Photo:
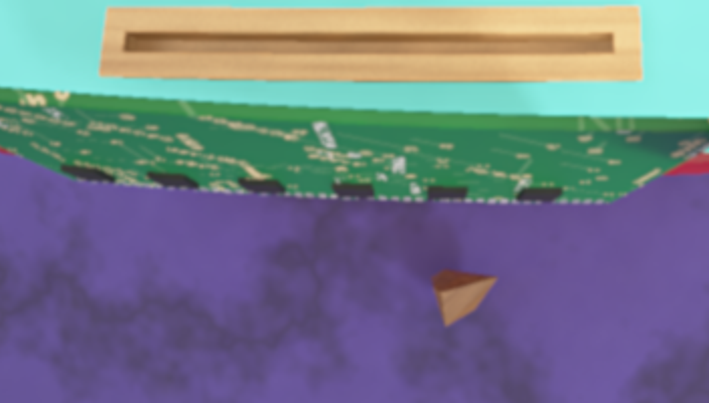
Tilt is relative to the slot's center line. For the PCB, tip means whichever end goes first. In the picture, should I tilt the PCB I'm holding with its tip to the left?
No
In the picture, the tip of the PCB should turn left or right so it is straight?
right
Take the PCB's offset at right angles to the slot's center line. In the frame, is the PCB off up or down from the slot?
down
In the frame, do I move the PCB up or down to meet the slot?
up
